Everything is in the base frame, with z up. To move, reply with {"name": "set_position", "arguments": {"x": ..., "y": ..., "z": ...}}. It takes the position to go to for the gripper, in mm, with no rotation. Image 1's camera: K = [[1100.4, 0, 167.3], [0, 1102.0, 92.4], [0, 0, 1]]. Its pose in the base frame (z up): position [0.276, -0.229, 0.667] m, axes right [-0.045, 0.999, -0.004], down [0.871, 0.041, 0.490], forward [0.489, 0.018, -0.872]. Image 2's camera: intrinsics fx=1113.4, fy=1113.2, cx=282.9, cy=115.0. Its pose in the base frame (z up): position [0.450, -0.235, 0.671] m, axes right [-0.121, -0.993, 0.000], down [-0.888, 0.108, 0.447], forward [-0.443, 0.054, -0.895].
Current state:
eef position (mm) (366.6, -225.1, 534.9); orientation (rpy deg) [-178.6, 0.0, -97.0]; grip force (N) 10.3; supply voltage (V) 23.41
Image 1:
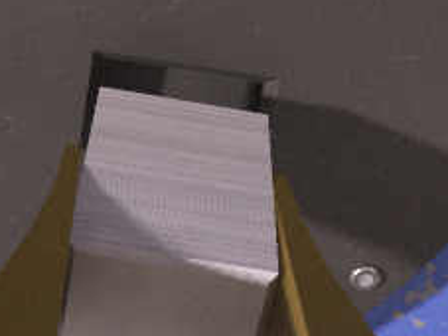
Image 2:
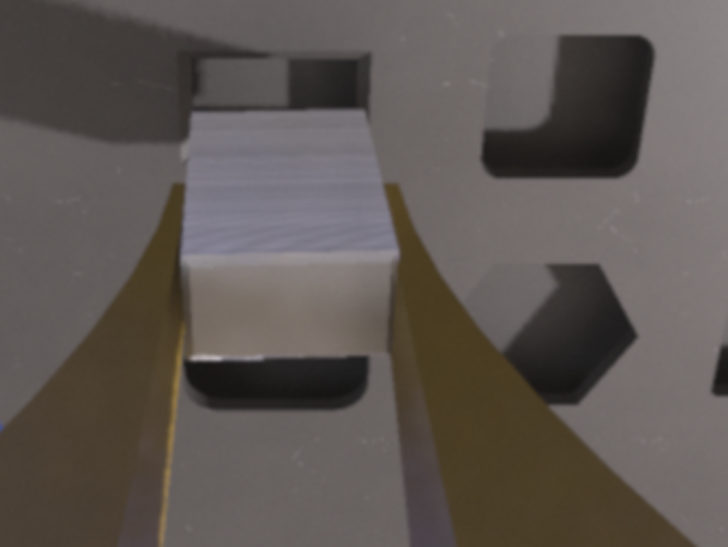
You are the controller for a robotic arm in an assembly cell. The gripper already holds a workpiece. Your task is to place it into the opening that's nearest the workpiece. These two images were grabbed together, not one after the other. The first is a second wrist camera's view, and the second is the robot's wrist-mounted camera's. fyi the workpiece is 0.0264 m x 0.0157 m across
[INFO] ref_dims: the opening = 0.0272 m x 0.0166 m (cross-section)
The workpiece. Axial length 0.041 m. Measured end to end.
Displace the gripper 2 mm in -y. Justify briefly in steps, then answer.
Now at (366.6, -225.1, 534.9)
Move by (0.0, -2.0, 0.0)
x: 366.6 + 0.0 = 366.6
y: -225.1 - 2.0 = -227.1
z: 534.9 + 0.0 = 534.9
Final answer: {"name": "set_position", "arguments": {"x": 366.6, "y": -227.1, "z": 534.9}}
